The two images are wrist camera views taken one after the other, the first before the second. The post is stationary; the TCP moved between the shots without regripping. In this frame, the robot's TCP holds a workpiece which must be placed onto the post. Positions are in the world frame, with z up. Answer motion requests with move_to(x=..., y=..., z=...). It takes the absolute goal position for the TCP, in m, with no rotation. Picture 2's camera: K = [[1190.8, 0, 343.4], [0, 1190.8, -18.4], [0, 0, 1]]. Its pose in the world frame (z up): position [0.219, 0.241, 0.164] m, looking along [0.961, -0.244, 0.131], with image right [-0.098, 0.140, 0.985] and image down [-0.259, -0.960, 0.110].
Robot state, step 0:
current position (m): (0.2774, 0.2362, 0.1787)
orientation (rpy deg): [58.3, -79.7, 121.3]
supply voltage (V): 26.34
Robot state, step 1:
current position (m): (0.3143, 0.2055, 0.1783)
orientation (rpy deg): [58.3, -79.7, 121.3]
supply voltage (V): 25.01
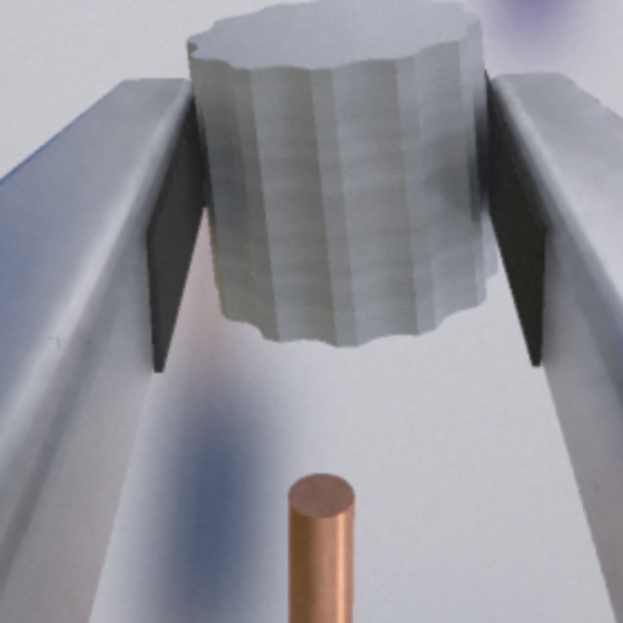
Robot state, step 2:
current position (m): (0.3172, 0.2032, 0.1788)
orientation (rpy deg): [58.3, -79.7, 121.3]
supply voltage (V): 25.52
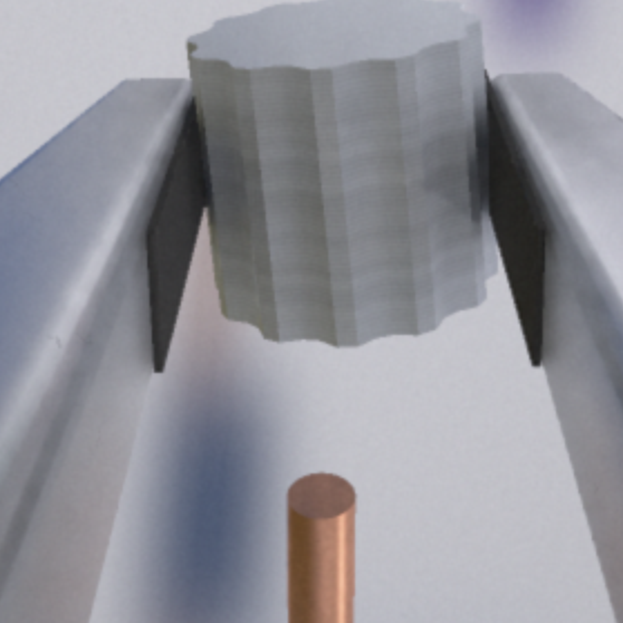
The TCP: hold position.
move_to(x=0.3172, y=0.2032, z=0.1788)
